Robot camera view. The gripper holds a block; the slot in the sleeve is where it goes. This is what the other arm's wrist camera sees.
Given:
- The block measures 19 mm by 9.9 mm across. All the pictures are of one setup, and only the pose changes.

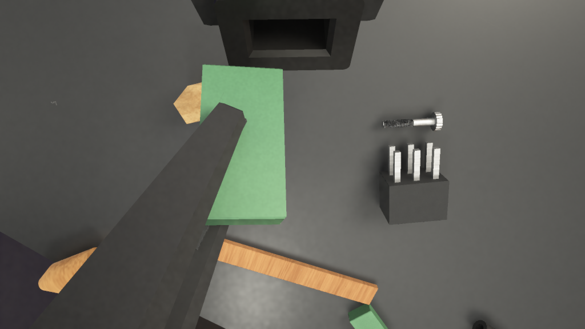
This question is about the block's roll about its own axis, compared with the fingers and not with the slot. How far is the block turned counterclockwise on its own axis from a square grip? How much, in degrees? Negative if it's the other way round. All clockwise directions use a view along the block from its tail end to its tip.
-8.5

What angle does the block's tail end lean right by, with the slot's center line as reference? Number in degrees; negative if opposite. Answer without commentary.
0.9

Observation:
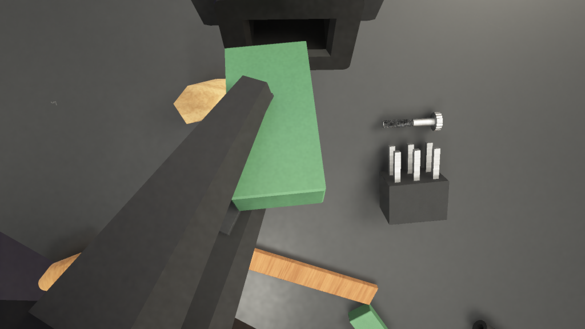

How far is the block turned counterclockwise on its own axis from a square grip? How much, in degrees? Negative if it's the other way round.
-8.1

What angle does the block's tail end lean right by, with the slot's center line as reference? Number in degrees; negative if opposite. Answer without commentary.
4.2
